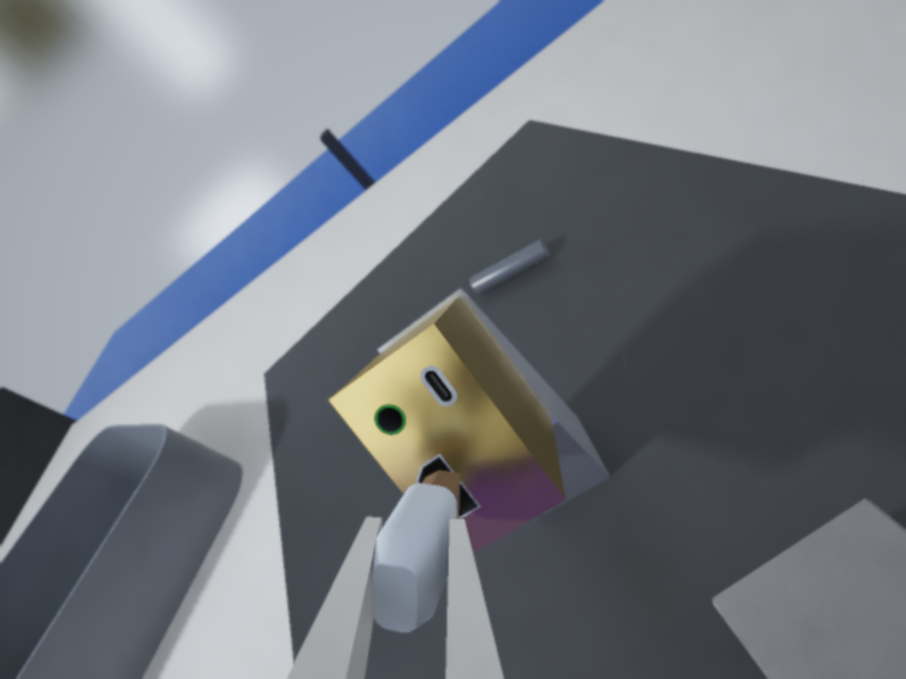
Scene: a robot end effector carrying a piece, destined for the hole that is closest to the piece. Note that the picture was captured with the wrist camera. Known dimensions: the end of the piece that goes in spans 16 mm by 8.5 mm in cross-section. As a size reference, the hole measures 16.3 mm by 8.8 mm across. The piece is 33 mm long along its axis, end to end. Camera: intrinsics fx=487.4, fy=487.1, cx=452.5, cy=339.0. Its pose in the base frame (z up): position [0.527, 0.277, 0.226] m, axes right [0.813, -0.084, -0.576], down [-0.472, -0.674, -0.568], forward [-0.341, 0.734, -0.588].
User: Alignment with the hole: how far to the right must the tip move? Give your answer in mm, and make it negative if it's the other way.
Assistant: 0.0
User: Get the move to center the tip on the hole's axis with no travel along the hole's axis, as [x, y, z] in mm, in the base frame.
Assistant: [-0.1, 0.0, 0.0]
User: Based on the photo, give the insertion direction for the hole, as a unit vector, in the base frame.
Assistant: [-0.12, 0.85, -0.52]
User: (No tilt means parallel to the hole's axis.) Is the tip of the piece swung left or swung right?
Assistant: It's swung right.
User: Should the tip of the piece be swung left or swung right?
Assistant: It should be swung left.
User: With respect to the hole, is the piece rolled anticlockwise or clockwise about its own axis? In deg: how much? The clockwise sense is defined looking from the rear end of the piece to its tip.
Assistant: clockwise, 38.2°
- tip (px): [442, 500]
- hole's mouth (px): [445, 490]
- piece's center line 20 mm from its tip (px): [417, 551]
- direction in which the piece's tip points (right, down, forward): [0.23, -0.21, 0.95]
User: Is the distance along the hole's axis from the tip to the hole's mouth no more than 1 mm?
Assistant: no
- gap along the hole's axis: 5.0 mm
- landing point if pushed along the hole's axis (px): [445, 489]
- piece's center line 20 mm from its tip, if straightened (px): [427, 553]
